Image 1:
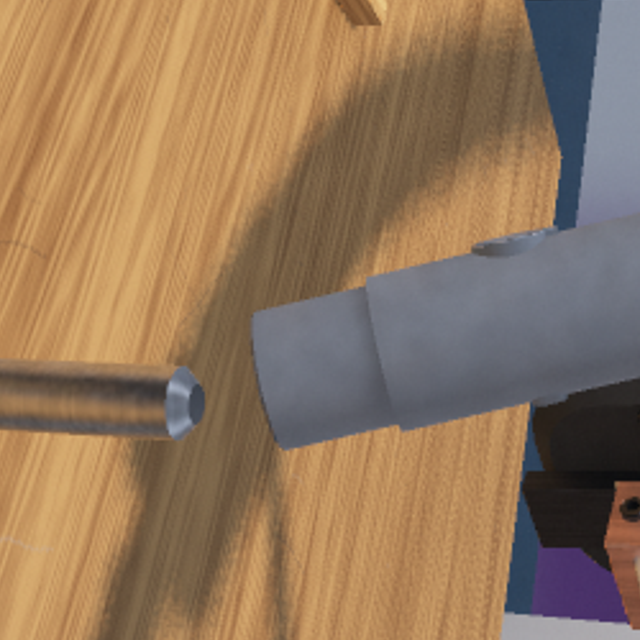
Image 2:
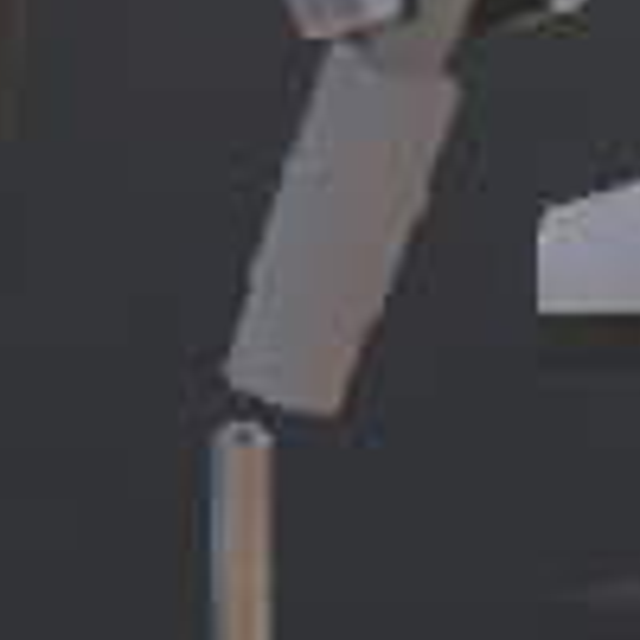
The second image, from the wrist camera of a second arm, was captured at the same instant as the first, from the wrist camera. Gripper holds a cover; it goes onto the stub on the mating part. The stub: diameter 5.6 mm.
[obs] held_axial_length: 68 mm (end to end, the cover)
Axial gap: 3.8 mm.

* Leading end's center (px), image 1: (267, 381)
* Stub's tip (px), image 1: (196, 404)
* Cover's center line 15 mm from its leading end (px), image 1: (455, 337)
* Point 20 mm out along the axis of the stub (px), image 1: (455, 417)
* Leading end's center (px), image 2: (279, 392)
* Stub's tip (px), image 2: (241, 426)
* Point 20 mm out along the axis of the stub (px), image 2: (239, 214)
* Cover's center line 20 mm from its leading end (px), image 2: (351, 190)
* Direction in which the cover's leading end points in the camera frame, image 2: [-0.29, 0.92, 0.26]
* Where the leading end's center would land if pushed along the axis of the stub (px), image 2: (279, 432)
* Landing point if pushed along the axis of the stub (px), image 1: (221, 379)
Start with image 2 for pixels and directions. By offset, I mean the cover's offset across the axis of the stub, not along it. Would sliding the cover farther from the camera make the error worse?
No
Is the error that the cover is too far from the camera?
No
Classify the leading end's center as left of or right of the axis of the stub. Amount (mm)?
4 mm right
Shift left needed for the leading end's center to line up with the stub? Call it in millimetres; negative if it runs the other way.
+4
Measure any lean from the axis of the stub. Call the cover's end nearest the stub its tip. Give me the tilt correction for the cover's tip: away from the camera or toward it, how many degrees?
Toward the camera, 4.6°
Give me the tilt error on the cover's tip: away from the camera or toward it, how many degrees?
Away from the camera, 4.6°
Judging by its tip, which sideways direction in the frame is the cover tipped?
Left
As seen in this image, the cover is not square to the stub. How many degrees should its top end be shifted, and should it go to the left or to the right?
19.0 degrees, to the left
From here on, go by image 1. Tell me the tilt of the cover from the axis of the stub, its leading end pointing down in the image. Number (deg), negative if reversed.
+15.6
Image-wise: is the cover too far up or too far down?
Too far up
